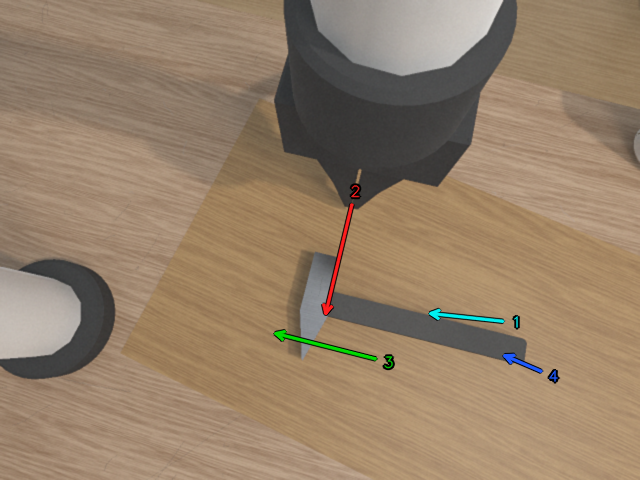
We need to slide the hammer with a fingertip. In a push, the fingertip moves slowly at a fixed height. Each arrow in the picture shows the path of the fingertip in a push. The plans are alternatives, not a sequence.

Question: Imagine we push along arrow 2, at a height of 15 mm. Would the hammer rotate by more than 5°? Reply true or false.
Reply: false

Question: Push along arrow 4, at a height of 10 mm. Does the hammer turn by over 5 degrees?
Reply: No

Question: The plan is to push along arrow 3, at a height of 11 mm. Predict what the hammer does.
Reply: It slides, and turns clockwise by about 35° (seen from above).
